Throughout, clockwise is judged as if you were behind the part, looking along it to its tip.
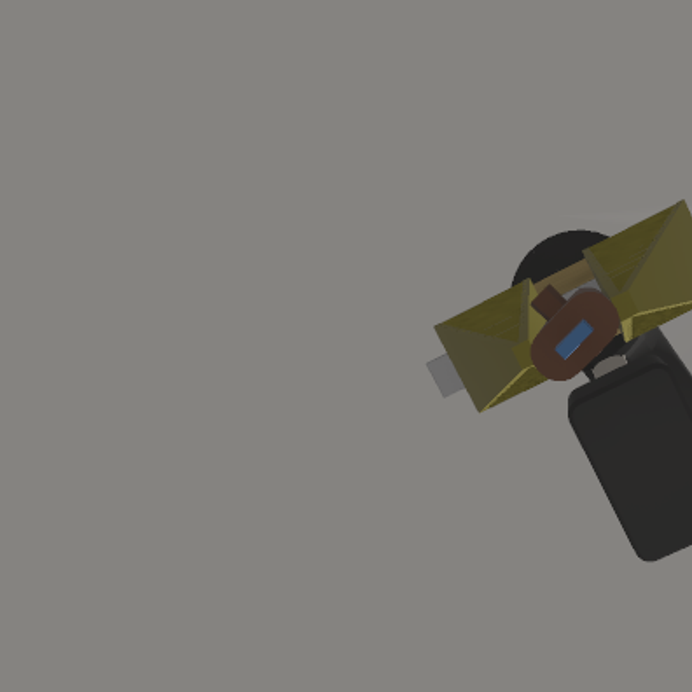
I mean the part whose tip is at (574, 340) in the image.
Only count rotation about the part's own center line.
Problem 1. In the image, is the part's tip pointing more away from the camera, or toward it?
Toward
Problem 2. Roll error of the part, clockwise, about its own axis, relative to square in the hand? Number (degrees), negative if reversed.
19
